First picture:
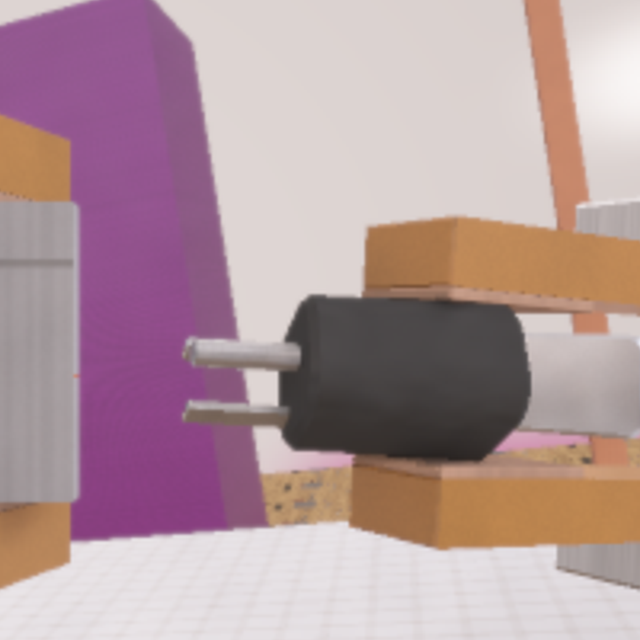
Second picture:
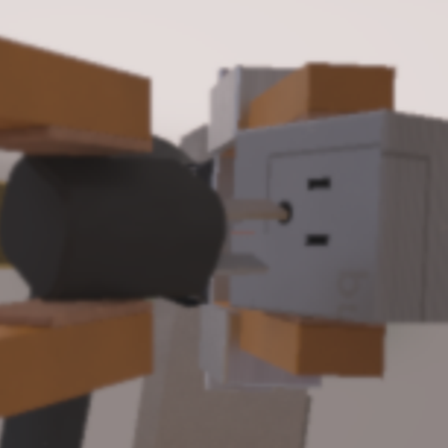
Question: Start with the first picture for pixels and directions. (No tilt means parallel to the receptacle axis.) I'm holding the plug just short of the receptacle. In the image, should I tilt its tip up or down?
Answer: Down

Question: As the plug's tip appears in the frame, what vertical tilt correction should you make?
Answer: Tip tilted down

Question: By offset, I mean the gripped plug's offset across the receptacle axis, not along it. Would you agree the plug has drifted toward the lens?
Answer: No

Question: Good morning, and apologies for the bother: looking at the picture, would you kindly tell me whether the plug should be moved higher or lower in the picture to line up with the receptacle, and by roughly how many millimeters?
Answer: Higher, by 4.0 mm
